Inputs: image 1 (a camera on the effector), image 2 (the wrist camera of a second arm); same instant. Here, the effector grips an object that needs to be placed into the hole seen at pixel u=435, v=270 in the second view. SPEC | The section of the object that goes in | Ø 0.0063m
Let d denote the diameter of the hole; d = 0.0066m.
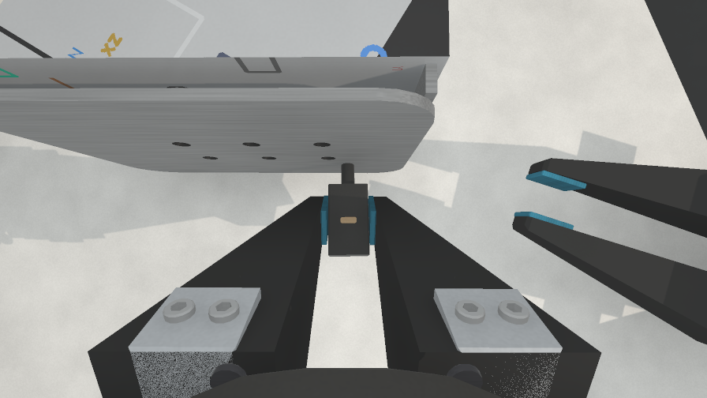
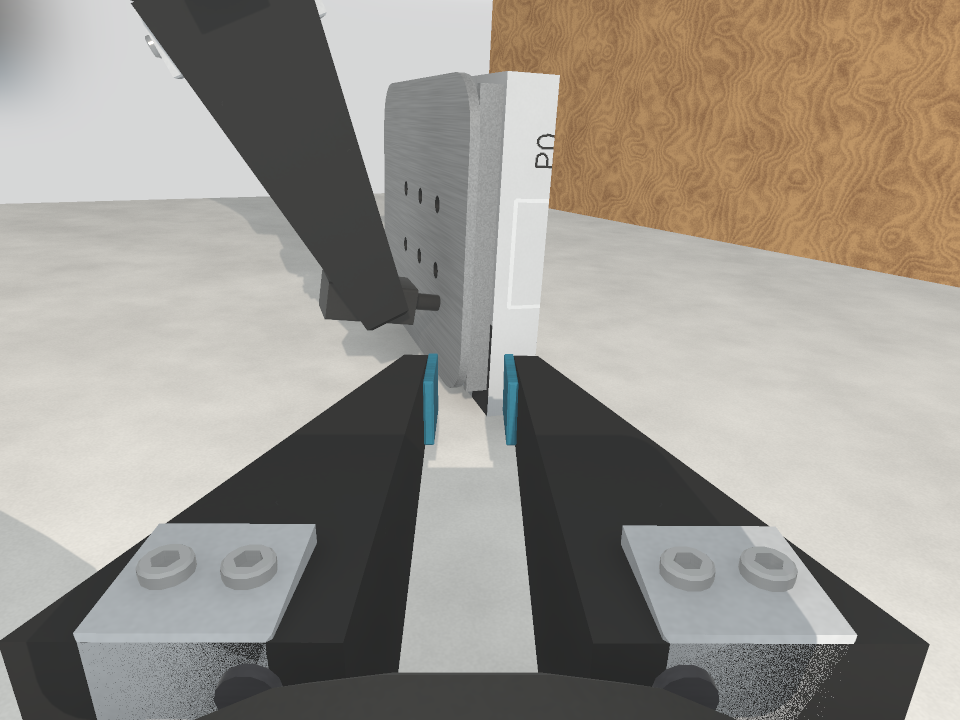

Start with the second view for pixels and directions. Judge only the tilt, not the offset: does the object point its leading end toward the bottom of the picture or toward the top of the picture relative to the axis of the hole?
down
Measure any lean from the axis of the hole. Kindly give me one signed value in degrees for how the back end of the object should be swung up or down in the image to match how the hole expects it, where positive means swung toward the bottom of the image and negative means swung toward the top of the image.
+6.7°
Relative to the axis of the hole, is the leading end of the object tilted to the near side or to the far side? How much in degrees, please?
3.5 deg to the far side
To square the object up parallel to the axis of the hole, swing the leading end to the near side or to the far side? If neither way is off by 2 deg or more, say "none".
near side
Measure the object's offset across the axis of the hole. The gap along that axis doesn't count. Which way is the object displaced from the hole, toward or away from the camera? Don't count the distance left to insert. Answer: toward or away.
toward
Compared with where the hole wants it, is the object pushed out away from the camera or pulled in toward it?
Pulled in
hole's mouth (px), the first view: (328, 158)
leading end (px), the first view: (347, 165)
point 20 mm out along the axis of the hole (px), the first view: (327, 202)
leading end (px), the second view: (437, 303)
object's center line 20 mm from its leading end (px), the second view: (386, 298)
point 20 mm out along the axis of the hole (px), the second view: (384, 271)
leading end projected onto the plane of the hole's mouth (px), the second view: (440, 302)
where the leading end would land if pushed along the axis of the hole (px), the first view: (347, 163)
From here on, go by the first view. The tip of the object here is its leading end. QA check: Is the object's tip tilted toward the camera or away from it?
The tip is tilted 7.5° away from the camera.
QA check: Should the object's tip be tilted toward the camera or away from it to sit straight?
The tip should be tilted 7.5° toward the camera.
